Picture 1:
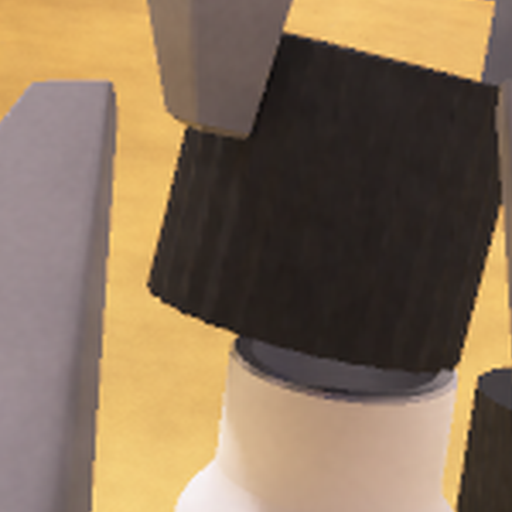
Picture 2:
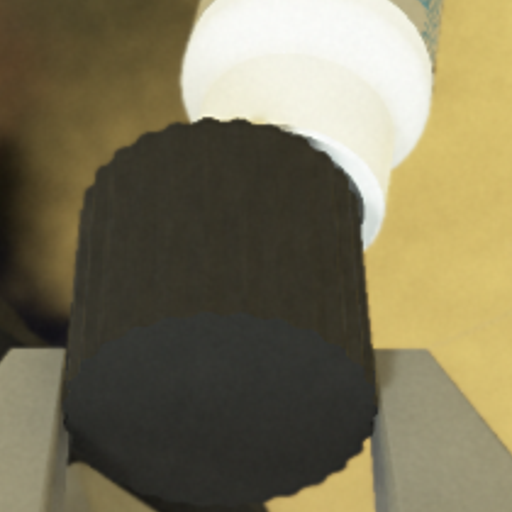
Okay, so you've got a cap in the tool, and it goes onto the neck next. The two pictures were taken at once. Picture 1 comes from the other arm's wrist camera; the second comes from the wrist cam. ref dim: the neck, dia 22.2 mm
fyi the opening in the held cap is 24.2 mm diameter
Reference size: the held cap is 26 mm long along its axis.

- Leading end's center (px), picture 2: (219, 228)
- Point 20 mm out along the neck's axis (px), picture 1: (373, 156)
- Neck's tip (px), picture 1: (344, 356)
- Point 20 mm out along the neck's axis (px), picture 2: (250, 348)
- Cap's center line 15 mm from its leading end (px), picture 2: (219, 333)
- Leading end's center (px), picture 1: (303, 323)
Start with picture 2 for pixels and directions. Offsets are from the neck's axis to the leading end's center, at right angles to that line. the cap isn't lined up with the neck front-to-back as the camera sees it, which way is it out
back, away from the camera
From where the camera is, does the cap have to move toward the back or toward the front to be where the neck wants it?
front
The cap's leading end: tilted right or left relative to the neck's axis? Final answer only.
Left
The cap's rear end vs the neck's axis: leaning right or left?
Right
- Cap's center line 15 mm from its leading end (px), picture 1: (342, 168)
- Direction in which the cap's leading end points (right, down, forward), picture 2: [0.00, -0.80, 0.60]
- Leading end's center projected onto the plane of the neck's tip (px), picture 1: (297, 364)
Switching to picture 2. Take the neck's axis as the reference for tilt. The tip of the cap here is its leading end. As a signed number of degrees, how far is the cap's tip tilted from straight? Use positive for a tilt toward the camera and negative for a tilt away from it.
-4°
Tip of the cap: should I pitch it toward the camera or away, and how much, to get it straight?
Toward, 4°
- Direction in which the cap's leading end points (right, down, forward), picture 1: [-0.24, 0.96, 0.10]
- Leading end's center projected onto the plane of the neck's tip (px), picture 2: (226, 201)
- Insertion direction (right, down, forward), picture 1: [-0.13, 0.96, 0.25]
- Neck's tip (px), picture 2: (280, 206)
